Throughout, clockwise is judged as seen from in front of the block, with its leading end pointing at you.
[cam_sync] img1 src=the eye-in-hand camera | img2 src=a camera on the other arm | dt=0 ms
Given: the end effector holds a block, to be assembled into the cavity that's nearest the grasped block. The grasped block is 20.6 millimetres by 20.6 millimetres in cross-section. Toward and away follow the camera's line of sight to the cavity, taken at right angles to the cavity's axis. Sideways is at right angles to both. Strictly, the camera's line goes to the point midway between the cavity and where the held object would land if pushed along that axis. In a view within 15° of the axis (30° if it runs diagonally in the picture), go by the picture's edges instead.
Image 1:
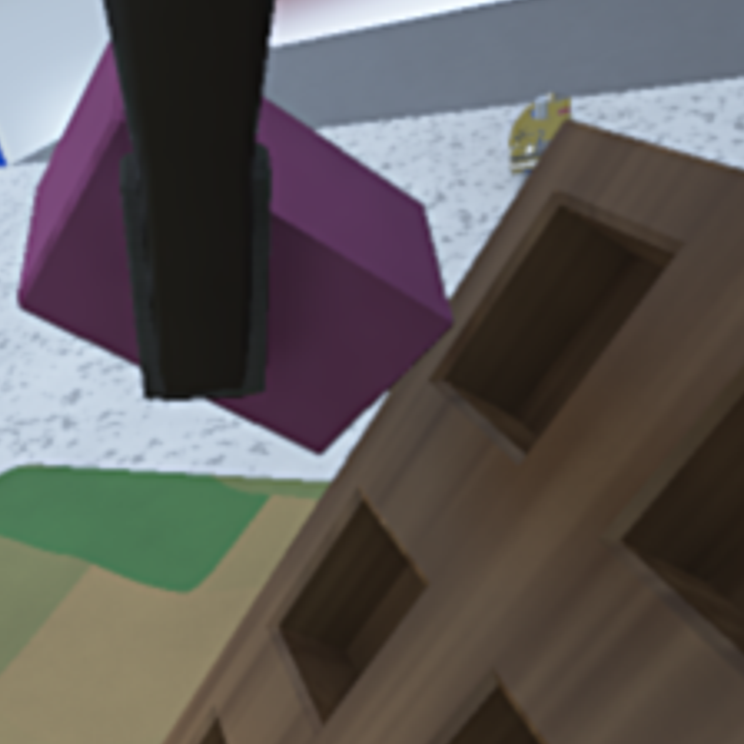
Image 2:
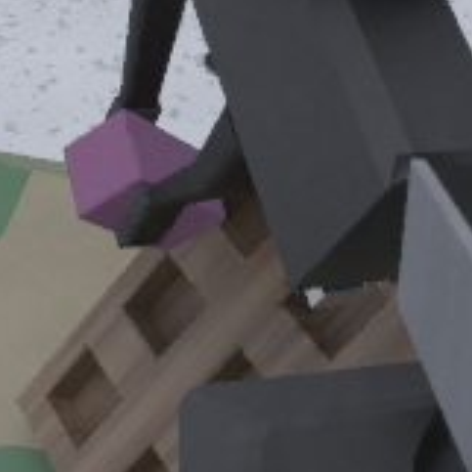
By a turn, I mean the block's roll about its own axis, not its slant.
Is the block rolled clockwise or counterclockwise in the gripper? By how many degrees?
0°

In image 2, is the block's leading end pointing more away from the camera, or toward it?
away
